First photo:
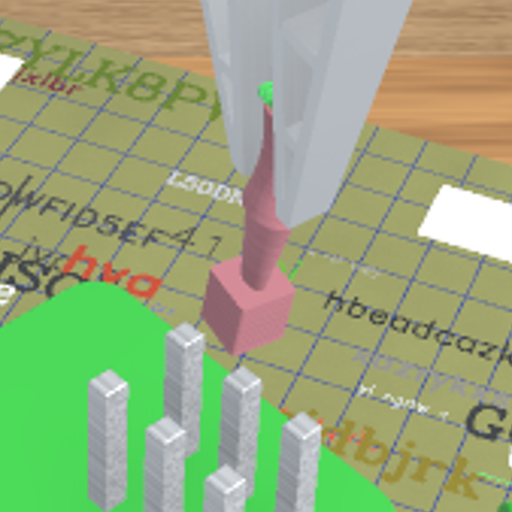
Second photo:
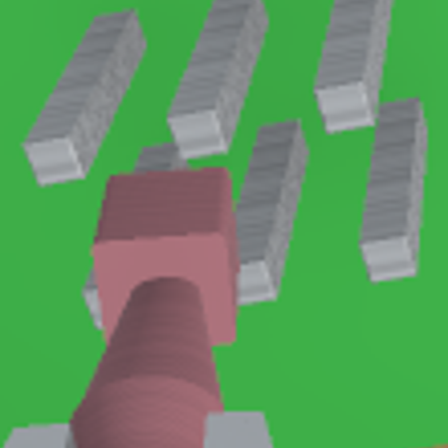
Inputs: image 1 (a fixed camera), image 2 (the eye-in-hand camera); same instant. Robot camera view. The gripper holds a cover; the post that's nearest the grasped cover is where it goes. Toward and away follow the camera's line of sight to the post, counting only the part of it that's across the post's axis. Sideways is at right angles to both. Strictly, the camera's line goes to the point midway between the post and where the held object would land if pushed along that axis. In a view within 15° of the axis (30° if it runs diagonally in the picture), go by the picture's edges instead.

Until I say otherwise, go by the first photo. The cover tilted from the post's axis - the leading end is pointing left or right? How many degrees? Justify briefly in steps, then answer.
Leading end at (241,325)
30 mm back along its center line: (265,227)
If it were straight, that would be at (248,217)
The difference has a component of 17.4 px right
At about 5.05 px/mm, that's 17.4 / 5.05 = 3.4 mm
Its tail end leans asin(3.4 / 30) = 7° that way, so its leading end points left
=> left, 7°
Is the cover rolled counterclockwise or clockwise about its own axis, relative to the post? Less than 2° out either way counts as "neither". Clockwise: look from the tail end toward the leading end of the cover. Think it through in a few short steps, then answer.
Across its leading end, its midline runs from (214,336) to (268,315)
Matched to the post, that would run from (218,340) to (264,311)
So it's rolled about 11° clockwise
=> clockwise
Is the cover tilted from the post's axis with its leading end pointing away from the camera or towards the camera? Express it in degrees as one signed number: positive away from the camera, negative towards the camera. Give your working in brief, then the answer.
If it were straight, the cover would be seen about 46° from end-on
It's seen about 42° from end-on
Its tail end leans 46 - 42 = 4° towards the camera, so its leading end points away from the camera
=> 4
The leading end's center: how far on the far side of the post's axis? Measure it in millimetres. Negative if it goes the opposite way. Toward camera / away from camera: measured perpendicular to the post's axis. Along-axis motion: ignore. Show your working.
The first photo: leading end at (241,325), post at (242,378)
The second photo: leading end at (174,222), post at (196,137)
Let g be the gap along the axis, d the offset away from the first photo's camera, and s the offset to the right in the first photo
s ≈ -0.9 mm
In the first photo it looks 10.8 mm out along the axis: 0.7 g + 0.71 d = 10.8
In the second photo it looks 0.9 mm across the axis (right is positive): -0.98 d + 0.22 s = 0.9
Solving: g = 16.6 mm, d = -1.1 mm
=> -1.1
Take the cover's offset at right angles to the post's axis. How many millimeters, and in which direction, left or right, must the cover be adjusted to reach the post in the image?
0.9 mm, right
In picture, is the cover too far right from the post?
No
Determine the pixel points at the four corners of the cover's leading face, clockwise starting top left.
(198,313), (251,294), (285,337), (231,358)
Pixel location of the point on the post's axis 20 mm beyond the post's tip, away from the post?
(247,310)
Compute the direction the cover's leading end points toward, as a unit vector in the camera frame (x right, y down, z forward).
[-0.21, 0.71, 0.68]
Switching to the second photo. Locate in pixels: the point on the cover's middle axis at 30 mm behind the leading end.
(153,385)
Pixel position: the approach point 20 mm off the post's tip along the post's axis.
(163,229)
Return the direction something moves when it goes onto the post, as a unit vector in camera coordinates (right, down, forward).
[0.02, -0.46, 0.89]
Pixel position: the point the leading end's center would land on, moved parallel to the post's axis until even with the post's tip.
(200,147)
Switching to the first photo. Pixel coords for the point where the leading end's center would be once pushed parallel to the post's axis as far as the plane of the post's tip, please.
(238,381)
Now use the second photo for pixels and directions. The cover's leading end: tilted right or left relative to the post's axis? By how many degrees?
left, 6°
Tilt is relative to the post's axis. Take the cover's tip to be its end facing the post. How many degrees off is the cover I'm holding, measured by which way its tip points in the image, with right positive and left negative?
-6°
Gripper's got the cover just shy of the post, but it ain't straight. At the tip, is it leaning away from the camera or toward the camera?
Away
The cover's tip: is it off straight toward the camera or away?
Away, by 5°.
